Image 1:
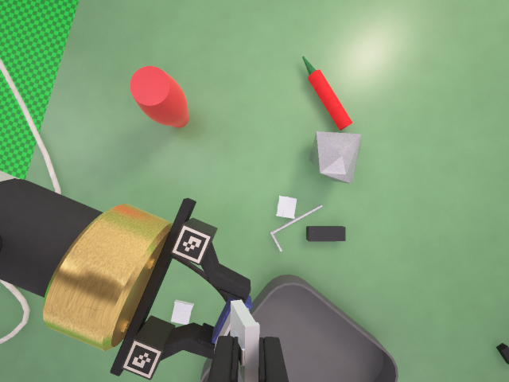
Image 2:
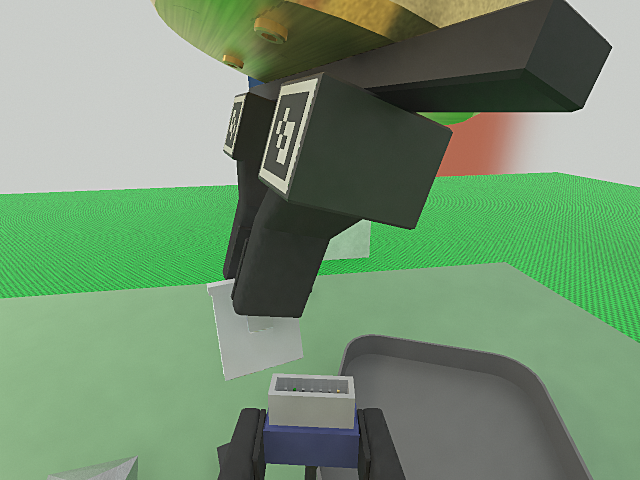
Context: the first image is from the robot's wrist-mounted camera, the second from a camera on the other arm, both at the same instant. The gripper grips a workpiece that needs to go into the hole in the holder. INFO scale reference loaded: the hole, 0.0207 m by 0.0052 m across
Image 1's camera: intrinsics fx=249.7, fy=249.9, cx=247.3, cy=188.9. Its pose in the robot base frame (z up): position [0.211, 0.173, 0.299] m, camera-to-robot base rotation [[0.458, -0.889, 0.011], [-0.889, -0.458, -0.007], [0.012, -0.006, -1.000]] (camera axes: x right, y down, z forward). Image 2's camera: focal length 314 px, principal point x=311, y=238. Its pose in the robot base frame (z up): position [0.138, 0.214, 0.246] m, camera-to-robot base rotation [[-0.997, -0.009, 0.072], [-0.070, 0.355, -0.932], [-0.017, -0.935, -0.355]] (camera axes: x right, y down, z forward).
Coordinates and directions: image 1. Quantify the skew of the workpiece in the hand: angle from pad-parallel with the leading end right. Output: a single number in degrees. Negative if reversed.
-18

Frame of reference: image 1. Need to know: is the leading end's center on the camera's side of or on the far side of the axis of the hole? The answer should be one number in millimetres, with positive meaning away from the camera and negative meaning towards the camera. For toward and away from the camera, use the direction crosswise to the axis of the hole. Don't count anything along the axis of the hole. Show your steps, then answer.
Image 1: leading end at x=235, y=322, hole at x=232, y=337
Image 2: leading end at x=264, y=365, hole at x=311, y=385
Let g be the gap along the axis, d the offset away from image 1's camera, and s the offset to the right in image 1
s ≈ 1.7 mm
In image 1 it looks -5.8 mm out along the axis: 0.54 g + 0.84 d - 0.01 s = -5.8
In image 2 it looks -12.6 mm across the axis (right is positive): 0.91 d - 0.41 s = -12.6
Solving: g = 9.6 mm, d = -13.1 mm
Answer: -13.1

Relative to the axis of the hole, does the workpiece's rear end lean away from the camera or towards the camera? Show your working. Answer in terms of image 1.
Leading end at x=235, y=322
20 mm back along its center line: x=248, y=349
If it were straight, that would be at x=236, y=353
The difference has a component of 1.6 px towards the camera
At about 2.6 px/mm, that's 1.6 / 2.6 = 0.6 mm
Its rear end leans asin(0.6 / 20) = 2° that way, so its leading end points away from the camera
Answer: towards

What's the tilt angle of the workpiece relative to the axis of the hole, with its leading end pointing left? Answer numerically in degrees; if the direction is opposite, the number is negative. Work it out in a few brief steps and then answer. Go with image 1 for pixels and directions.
Leading end at x=235, y=322
20 mm back along its center line: x=248, y=349
If it were straight, that would be at x=236, y=353
The difference has a component of 12.7 px right
At about 2.66 px/mm, that's 12.7 / 2.66 = 4.8 mm
Its rear end leans asin(4.8 / 20) = 14° that way, so its leading end points left
Answer: +14

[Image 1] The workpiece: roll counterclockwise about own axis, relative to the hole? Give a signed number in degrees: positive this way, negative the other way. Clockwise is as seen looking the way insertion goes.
+25

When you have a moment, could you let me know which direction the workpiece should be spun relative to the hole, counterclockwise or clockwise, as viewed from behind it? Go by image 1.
Clockwise

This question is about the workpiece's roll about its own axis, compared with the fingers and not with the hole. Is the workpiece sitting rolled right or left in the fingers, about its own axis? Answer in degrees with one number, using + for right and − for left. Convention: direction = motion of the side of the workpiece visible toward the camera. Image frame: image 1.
0
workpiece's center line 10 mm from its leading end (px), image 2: x=259, y=329
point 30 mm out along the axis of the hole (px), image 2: x=312, y=289
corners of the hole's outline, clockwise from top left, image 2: x=277, y=377, x=348, y=380, x=349, y=393, x=274, y=390
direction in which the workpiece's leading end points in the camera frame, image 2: [0.12, 0.99, 0.09]
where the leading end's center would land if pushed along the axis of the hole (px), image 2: x=265, y=395
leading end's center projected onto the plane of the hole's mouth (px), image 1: x=235, y=311

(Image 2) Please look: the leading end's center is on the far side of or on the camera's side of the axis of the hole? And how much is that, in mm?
2.6 mm to the camera's side

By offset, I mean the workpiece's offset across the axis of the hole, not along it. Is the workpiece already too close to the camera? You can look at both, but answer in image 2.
Yes
